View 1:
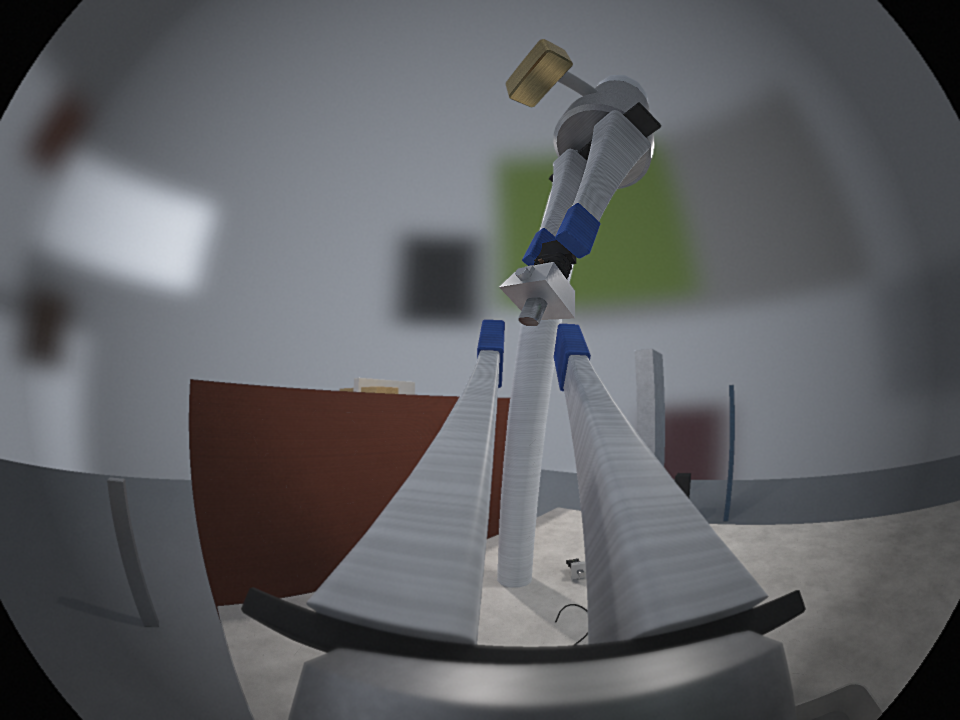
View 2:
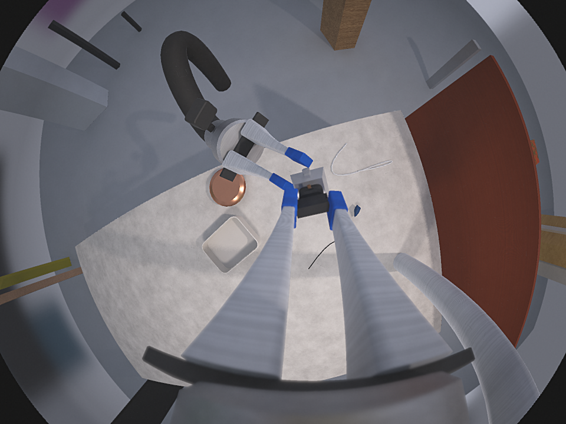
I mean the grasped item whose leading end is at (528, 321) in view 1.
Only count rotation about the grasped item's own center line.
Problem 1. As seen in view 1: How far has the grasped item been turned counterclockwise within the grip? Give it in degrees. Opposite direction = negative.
-18
